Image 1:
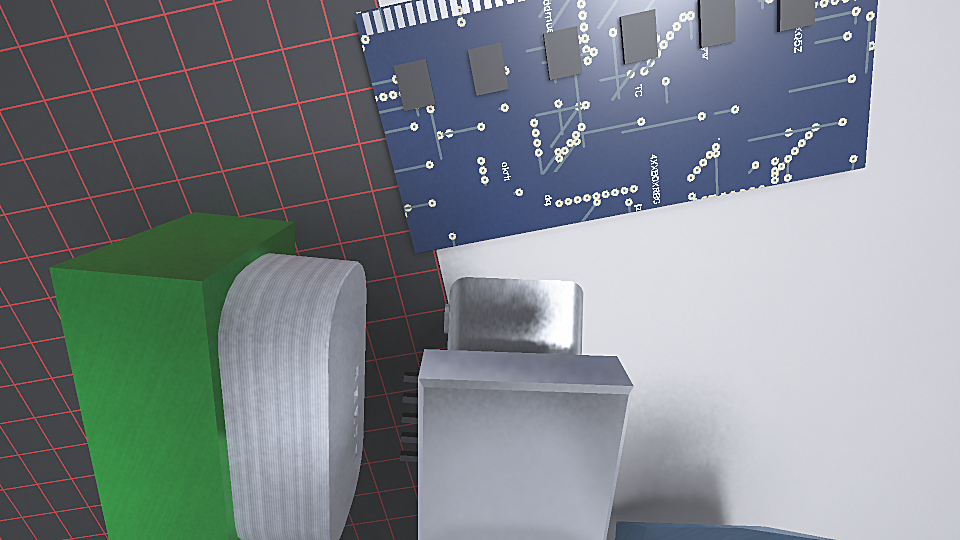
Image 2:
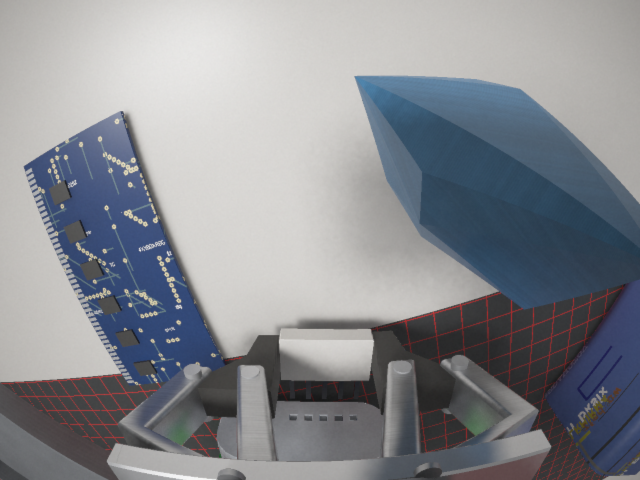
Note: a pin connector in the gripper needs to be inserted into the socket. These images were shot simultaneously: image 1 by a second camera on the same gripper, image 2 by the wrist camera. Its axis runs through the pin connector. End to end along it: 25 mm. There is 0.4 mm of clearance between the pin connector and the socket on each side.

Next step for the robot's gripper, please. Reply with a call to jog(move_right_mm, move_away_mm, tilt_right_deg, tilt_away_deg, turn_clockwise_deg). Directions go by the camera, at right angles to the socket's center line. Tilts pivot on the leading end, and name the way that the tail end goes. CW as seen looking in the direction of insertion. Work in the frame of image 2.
jog(0.0, -0.3, 0, 0, 0)
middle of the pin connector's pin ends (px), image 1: (402, 417)
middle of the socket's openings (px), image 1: (356, 414)
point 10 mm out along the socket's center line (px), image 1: (402, 418)
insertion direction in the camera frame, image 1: [-0.99, -0.09, -0.04]
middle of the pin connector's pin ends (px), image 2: (324, 397)
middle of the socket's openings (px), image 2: (323, 417)
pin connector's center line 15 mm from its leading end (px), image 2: (325, 362)
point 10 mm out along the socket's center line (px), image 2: (324, 397)
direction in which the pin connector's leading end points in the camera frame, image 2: [-0.02, 0.94, 0.33]
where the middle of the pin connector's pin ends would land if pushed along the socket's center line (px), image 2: (323, 417)
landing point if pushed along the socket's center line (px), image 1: (356, 413)
